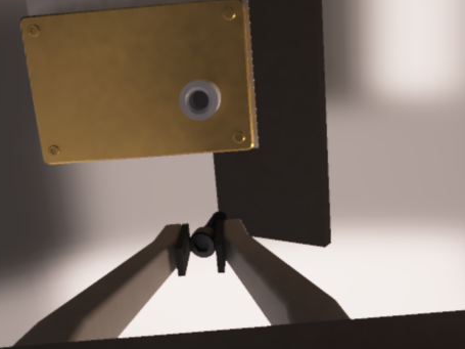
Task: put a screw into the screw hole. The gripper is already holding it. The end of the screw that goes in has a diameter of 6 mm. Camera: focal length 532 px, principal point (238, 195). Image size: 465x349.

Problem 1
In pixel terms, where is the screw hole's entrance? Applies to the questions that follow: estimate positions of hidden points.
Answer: (198, 100)
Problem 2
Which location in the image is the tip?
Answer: (220, 218)
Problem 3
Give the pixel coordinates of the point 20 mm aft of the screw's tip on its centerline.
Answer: (205, 240)
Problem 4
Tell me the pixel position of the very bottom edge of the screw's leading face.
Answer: (220, 225)
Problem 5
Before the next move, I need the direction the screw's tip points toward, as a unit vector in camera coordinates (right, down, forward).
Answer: [0.22, -0.33, 0.92]
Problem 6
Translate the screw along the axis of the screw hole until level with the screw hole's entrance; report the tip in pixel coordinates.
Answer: (221, 212)
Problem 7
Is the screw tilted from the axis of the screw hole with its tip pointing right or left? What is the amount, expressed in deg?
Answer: Right, 10 degrees
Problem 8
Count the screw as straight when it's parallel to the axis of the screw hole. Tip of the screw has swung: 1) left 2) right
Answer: 2
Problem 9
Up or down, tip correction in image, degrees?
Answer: Down 5°
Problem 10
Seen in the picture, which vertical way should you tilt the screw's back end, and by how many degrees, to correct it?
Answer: Up, 5°
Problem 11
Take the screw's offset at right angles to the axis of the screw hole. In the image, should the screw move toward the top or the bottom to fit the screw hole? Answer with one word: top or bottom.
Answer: top
